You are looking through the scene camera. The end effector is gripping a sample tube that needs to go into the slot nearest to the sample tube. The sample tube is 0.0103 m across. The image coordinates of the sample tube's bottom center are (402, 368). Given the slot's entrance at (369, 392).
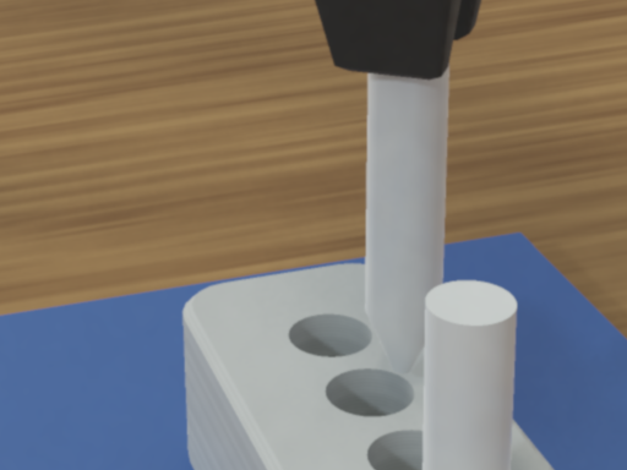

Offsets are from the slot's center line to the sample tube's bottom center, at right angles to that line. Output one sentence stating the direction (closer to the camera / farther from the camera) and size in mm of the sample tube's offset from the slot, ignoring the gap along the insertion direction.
The sample tube is 2 mm farther from the camera.
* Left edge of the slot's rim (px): (325, 390)
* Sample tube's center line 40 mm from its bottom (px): (407, 102)
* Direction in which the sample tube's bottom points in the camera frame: [0.04, 0.93, 0.36]
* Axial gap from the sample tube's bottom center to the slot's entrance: 3 mm
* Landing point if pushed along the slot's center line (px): (402, 385)
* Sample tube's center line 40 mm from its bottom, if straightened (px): (405, 102)
